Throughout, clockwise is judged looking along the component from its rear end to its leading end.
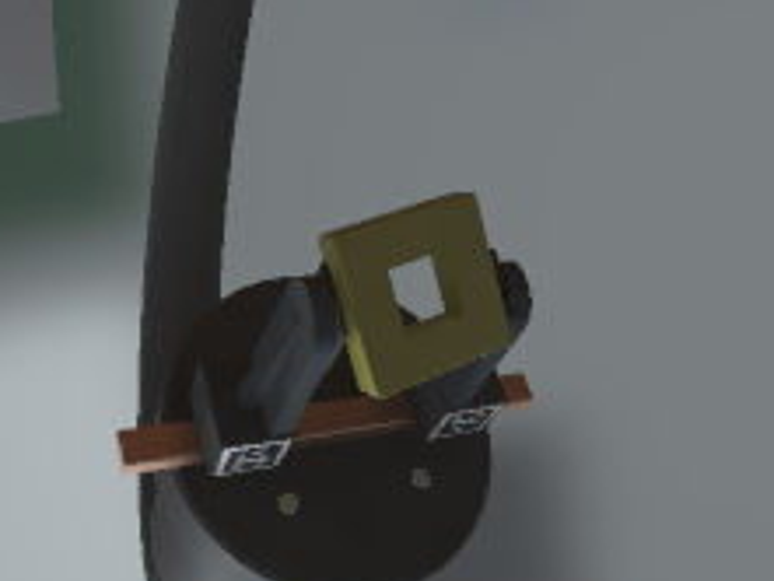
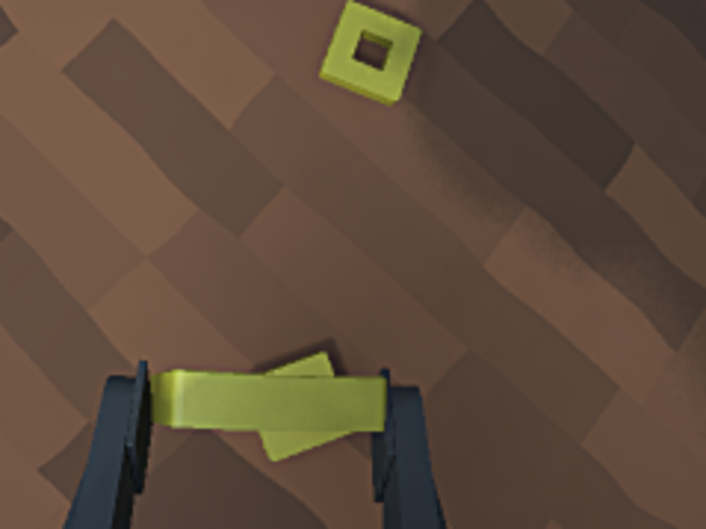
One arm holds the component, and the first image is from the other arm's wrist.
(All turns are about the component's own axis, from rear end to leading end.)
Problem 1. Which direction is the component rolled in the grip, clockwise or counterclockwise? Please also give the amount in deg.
13° clockwise
